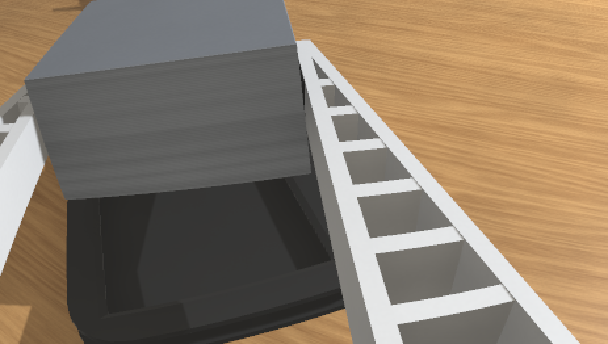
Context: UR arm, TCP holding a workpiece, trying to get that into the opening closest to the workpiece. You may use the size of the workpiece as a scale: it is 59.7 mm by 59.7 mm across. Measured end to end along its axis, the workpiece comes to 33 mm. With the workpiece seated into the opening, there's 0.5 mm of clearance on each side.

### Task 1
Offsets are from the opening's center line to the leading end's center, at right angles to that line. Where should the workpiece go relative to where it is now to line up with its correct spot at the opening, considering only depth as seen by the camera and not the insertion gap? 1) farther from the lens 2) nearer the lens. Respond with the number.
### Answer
2

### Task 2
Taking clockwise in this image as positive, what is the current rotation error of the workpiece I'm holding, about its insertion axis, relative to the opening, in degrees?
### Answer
+13°

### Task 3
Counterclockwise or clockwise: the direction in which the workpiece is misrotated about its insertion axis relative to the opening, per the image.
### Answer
clockwise

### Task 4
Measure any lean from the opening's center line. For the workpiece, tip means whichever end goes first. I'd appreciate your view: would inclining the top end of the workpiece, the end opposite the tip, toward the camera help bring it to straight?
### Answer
Yes

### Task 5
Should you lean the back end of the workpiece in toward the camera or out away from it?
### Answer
toward

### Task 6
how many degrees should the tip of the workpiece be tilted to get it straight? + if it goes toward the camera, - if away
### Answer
-3°

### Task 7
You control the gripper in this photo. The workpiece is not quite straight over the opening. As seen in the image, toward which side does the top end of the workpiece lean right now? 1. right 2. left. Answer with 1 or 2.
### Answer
2

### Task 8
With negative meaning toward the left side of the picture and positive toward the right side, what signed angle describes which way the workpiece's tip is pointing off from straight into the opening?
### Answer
+2°

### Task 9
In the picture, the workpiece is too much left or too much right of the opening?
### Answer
Too much right
